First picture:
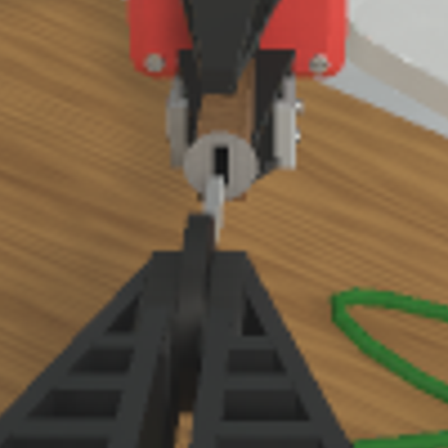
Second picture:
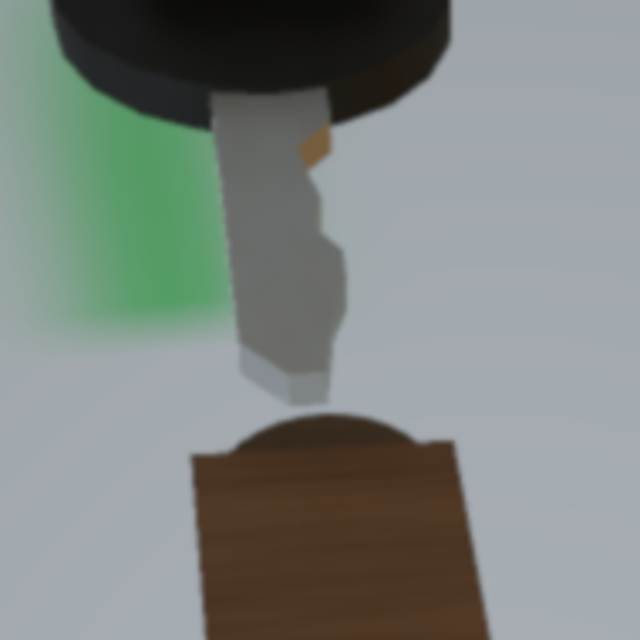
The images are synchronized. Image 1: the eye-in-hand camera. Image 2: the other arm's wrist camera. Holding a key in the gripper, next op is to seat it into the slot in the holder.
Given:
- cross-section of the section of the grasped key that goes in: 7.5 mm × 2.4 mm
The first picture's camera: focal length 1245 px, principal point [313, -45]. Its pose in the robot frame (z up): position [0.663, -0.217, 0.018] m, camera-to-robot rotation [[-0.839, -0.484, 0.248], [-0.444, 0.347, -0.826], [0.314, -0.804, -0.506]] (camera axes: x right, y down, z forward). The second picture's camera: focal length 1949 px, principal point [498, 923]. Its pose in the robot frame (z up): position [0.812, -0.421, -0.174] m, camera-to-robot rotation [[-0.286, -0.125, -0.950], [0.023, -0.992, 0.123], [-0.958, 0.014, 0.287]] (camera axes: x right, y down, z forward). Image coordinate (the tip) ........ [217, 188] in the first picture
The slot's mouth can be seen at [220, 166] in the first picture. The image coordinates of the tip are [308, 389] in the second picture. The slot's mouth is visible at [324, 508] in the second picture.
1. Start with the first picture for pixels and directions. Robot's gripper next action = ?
It's lined up and straight, so guide it straight in.
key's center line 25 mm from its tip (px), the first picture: [206, 258]
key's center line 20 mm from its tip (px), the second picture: [278, 174]
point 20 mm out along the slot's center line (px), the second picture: [294, 273]
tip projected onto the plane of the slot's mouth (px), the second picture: [323, 507]
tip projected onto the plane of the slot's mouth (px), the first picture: [220, 165]
